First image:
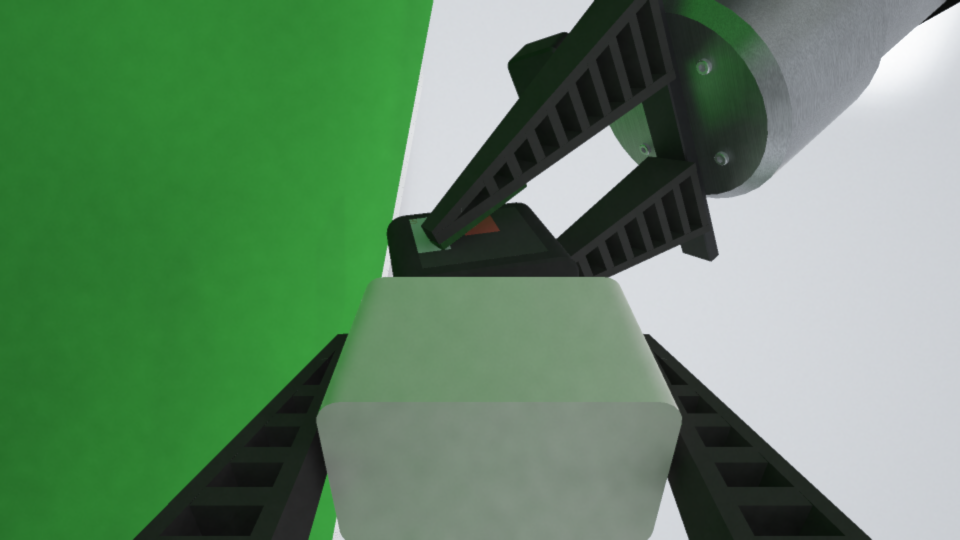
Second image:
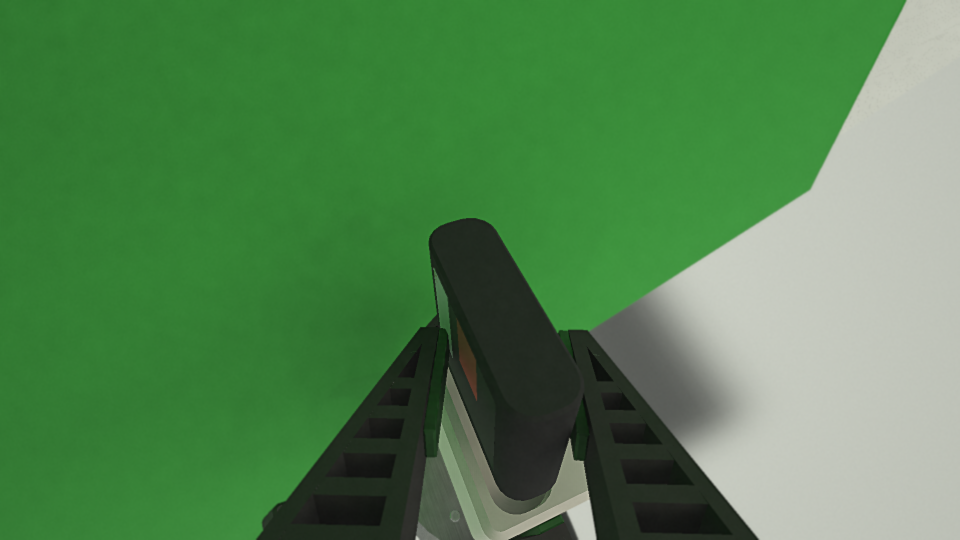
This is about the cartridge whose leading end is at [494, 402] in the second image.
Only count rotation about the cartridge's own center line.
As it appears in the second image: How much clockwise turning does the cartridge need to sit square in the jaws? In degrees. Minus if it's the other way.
23.2
